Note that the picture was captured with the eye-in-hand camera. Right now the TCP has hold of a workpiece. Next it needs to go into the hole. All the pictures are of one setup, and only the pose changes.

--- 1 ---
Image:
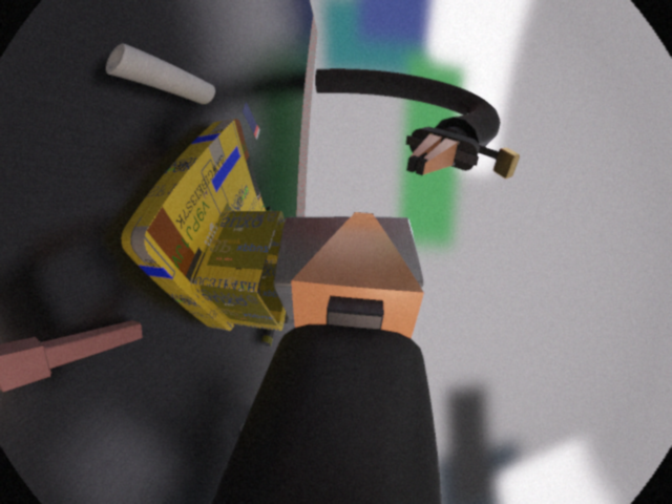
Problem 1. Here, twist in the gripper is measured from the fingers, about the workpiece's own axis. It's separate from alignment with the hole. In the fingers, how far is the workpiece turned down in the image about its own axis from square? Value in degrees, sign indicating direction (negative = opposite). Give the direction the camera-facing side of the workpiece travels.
29

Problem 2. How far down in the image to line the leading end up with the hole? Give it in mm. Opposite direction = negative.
3

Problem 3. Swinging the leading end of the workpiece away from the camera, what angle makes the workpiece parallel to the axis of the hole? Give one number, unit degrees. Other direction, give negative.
3

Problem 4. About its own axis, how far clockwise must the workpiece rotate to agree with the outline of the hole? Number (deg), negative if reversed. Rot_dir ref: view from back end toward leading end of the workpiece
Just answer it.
0
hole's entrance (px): (280, 274)
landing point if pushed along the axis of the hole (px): (279, 269)

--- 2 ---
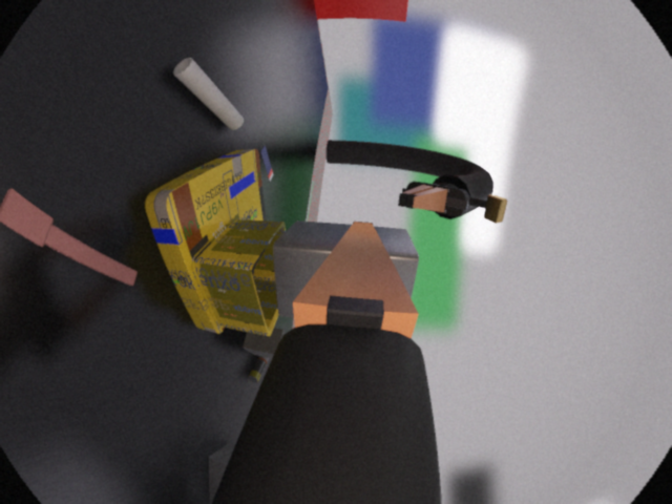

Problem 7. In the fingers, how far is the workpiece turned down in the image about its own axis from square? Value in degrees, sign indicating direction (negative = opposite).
-2

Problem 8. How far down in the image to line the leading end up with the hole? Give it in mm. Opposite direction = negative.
10

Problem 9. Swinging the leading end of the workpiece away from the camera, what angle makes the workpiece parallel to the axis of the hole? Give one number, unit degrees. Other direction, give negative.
0

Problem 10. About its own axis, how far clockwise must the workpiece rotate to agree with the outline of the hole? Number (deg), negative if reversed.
-11
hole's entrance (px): (275, 278)
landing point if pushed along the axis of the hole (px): (274, 264)

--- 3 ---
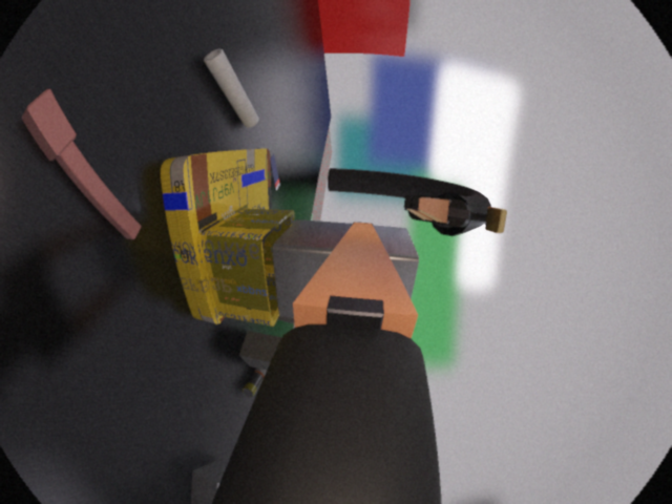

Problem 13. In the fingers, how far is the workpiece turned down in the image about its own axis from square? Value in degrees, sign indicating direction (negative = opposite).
0

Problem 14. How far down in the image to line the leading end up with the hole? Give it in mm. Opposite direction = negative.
0

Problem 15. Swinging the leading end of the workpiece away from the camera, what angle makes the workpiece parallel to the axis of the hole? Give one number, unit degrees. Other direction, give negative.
0

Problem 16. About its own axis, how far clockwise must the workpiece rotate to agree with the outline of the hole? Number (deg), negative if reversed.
0
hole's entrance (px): (283, 264)
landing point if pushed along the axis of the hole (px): (283, 264)

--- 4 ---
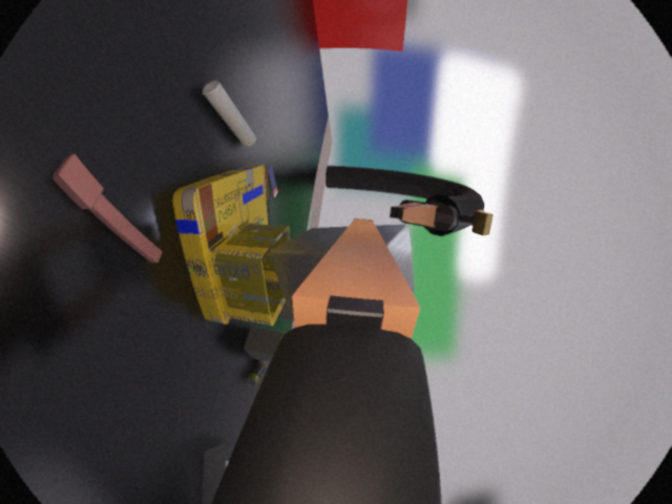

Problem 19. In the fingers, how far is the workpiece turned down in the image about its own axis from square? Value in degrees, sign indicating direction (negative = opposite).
3

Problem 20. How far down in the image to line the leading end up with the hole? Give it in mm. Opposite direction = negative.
6

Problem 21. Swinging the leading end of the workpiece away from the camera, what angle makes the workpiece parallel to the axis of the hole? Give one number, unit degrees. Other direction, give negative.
-29

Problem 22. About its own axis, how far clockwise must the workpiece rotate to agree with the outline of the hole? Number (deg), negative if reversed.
-2
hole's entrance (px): (280, 274)
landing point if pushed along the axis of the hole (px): (279, 266)

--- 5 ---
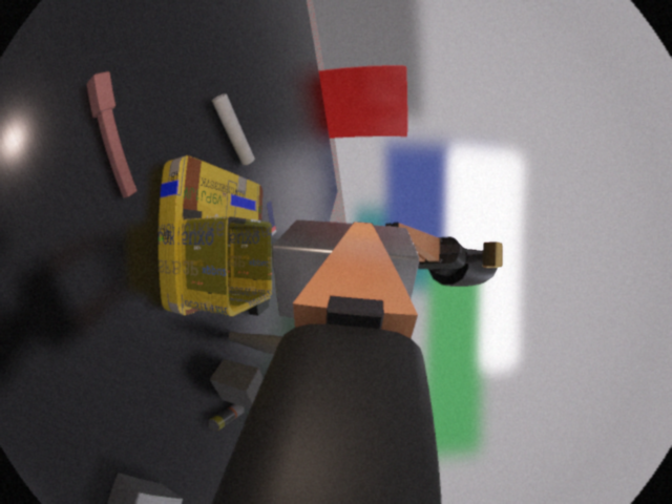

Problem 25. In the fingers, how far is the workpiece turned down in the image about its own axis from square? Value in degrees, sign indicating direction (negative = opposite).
0

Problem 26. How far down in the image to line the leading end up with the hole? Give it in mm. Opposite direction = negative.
0

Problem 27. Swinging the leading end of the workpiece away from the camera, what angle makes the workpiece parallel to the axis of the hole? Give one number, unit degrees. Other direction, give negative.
6

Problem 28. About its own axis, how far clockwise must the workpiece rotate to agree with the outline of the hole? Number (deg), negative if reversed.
21

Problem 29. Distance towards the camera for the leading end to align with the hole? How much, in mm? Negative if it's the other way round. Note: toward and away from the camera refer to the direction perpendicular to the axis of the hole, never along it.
3
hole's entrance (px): (252, 263)
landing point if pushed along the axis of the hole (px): (254, 263)

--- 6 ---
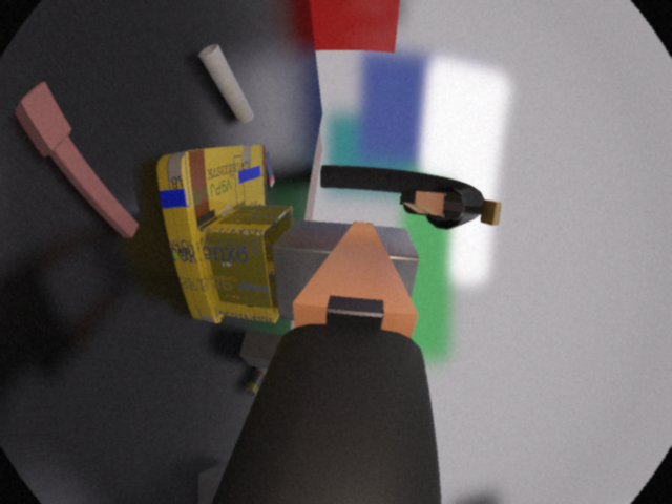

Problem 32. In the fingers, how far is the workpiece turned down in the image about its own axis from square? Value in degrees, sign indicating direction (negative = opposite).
-1

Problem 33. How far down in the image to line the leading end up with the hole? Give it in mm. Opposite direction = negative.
-3

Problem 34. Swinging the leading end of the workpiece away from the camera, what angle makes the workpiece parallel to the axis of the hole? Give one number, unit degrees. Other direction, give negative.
-2

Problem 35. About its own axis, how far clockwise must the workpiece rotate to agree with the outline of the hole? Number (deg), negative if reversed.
-1
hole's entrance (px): (283, 260)
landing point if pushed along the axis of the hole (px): (283, 265)

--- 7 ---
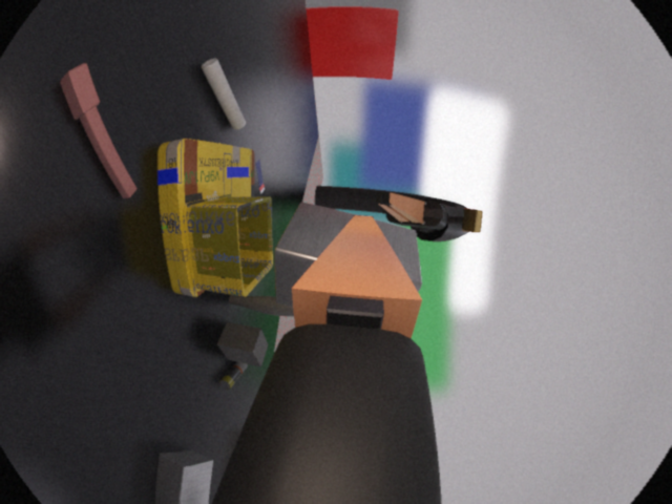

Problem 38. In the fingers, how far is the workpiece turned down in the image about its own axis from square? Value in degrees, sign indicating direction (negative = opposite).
18

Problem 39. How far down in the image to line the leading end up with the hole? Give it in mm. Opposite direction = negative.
-5

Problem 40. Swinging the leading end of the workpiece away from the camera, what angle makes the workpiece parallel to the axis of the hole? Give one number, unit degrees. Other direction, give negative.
4

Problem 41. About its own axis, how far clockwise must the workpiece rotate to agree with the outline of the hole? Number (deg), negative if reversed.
24

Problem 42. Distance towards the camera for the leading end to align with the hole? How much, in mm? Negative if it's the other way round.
-15
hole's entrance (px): (257, 242)
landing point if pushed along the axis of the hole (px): (249, 249)

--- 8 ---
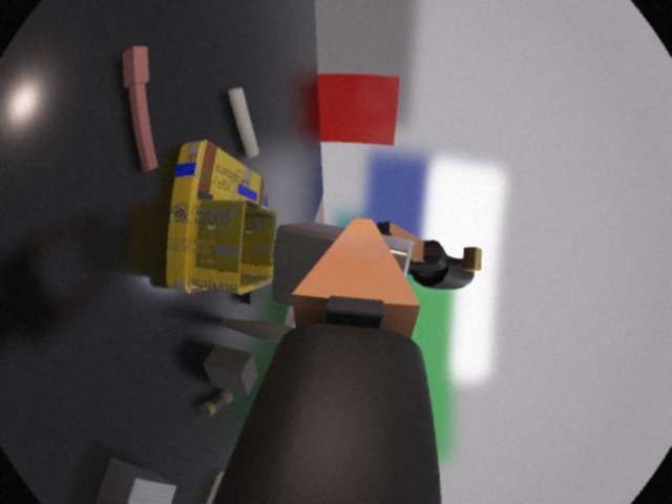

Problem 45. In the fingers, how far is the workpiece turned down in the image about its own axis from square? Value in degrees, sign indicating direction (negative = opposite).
-13

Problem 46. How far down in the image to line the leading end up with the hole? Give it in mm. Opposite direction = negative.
-5

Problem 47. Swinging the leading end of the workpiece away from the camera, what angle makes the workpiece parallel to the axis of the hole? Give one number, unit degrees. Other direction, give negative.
-13

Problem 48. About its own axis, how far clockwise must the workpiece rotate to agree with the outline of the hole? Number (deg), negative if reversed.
10

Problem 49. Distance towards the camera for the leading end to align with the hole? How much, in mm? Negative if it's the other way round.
1
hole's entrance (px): (259, 247)
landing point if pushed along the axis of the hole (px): (259, 254)
